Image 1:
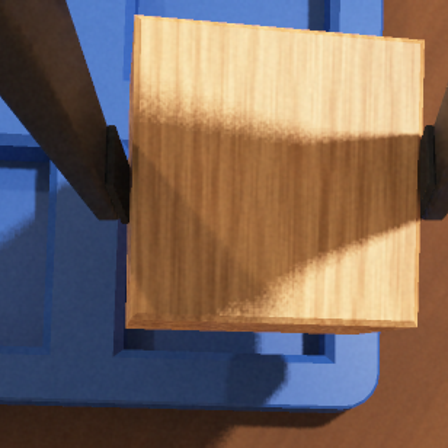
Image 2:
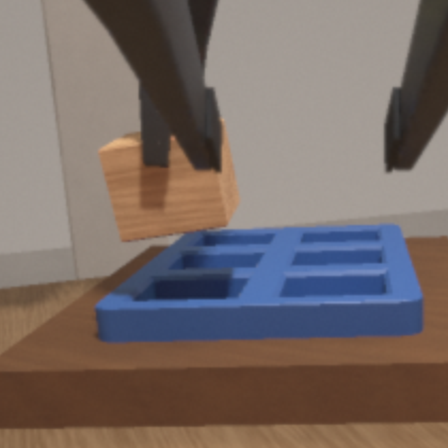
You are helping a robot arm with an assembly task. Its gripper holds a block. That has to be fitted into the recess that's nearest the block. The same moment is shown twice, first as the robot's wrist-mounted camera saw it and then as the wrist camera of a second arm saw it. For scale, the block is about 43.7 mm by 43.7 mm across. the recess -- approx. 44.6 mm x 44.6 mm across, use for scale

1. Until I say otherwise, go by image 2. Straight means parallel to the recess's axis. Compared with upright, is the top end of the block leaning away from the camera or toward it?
toward

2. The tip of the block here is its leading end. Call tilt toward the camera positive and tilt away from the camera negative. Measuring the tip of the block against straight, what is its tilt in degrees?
-3.9°

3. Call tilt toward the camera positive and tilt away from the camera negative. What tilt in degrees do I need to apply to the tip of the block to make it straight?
+3.9°

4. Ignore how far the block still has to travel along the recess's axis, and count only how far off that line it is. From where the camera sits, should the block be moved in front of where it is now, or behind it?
behind

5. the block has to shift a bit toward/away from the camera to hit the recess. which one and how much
away, 1.9 mm

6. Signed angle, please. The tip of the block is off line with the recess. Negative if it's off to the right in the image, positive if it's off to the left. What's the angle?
-7.6°

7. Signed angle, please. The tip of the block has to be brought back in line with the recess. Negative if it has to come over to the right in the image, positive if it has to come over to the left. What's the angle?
7.6°

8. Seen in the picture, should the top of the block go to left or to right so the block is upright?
right
